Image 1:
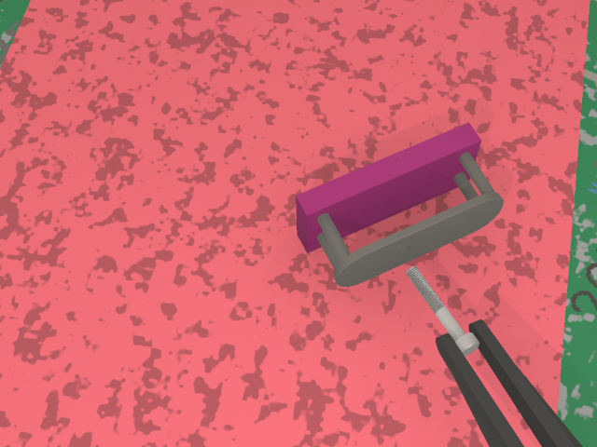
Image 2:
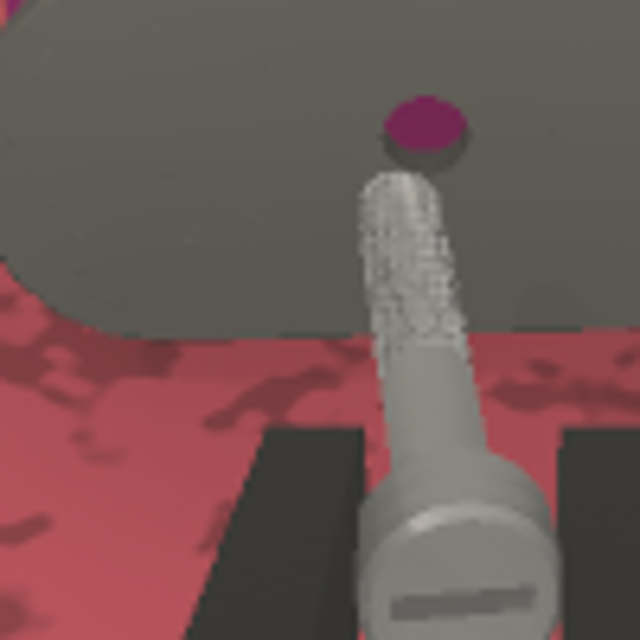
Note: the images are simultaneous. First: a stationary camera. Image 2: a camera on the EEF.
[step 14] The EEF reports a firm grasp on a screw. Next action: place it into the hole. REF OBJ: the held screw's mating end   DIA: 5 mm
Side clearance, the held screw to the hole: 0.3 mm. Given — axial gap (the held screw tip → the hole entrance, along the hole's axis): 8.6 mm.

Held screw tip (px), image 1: [411, 269]
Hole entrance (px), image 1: [404, 249]
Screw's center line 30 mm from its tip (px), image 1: [456, 332]
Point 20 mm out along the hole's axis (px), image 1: [429, 292]
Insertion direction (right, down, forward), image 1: [-0.43, -0.80, 0.42]
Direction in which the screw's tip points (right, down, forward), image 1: [-0.50, -0.74, 0.44]
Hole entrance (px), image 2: [425, 136]
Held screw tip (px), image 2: [398, 206]
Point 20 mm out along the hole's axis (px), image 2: [429, 307]
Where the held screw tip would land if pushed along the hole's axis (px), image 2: [398, 138]
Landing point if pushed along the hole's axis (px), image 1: [400, 251]

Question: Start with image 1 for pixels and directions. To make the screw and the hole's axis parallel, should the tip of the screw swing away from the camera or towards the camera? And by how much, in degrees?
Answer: Towards, 1°

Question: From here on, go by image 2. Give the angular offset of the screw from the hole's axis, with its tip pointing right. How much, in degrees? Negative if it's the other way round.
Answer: -5

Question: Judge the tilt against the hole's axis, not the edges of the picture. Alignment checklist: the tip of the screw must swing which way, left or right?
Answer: right
